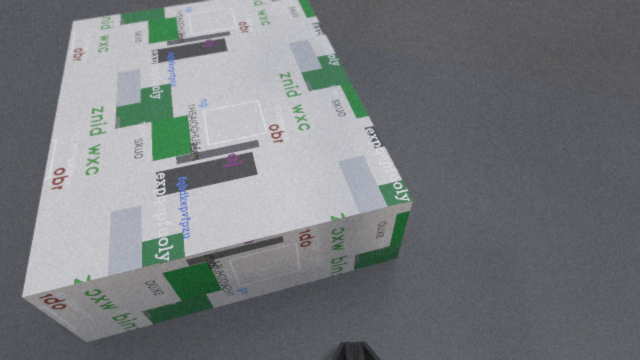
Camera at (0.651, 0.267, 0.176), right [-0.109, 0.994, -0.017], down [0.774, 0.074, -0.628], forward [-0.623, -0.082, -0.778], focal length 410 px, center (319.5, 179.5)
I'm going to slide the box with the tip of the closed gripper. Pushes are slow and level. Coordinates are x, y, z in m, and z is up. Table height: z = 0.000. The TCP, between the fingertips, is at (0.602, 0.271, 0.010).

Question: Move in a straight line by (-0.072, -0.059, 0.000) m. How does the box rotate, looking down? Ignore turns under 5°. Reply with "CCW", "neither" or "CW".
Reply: neither

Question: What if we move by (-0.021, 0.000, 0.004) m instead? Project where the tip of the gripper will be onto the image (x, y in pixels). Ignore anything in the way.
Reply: (356, 294)
